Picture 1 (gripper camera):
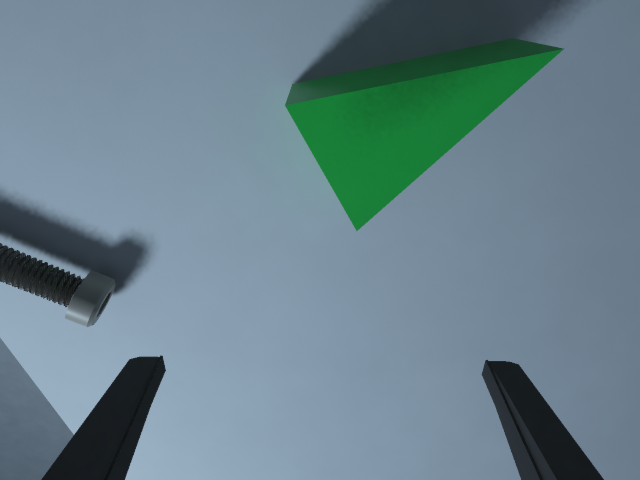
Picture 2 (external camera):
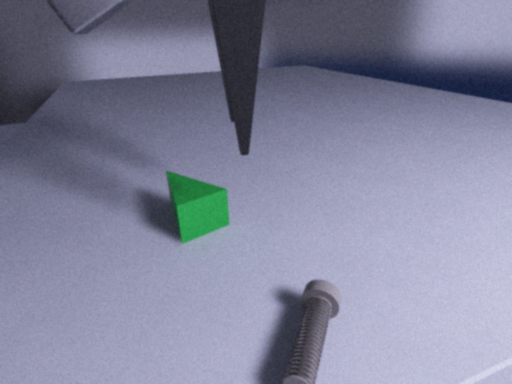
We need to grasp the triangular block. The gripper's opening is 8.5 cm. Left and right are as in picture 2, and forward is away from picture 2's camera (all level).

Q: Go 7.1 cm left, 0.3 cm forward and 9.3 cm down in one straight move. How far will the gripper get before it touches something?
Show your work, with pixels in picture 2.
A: Path of the gripper's tip: [238, 135] to [169, 230]
Height above the table: 9.3 cm to 0.0 cm
After 8.4 cm, a finger hits the triangular block at [182, 175].
Answer: About 8.4 cm
